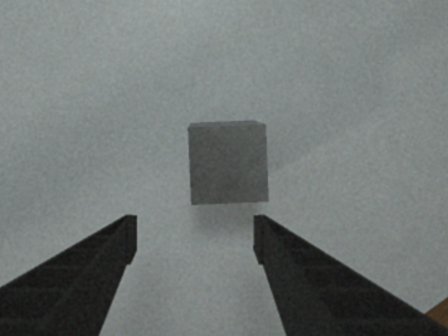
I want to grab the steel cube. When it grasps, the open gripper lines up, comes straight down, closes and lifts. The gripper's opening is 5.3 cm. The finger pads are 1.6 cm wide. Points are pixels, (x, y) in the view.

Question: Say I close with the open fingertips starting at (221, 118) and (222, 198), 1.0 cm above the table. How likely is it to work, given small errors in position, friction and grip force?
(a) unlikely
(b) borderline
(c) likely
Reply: c
